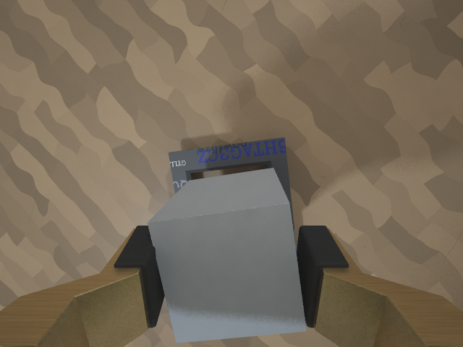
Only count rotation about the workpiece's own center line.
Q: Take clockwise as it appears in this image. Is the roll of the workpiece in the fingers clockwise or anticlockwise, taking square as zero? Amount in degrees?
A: 10° anticlockwise

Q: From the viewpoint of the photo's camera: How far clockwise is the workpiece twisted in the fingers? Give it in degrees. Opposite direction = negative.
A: -10

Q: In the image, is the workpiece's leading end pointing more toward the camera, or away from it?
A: away
